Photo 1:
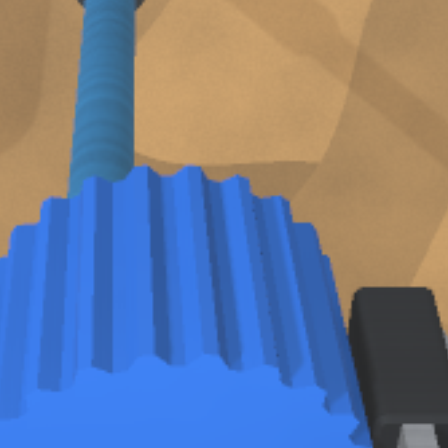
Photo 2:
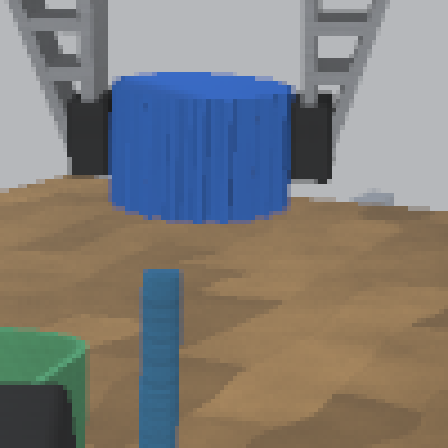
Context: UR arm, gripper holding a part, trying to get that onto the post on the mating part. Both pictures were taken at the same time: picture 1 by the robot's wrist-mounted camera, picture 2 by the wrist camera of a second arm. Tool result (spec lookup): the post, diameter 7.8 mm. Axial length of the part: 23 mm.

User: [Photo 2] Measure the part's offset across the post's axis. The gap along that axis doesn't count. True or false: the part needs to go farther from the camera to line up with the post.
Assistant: True
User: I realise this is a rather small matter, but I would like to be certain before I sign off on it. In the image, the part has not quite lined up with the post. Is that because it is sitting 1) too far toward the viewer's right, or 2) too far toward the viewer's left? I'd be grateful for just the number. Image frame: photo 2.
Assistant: 1
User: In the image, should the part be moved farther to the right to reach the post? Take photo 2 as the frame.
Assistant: No
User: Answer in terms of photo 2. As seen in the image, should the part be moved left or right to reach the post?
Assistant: Left
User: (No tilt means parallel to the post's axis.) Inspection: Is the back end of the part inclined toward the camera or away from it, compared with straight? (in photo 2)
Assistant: The back end is inclined 4° toward the camera.
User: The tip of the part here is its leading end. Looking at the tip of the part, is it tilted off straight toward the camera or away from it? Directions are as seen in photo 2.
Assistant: Away
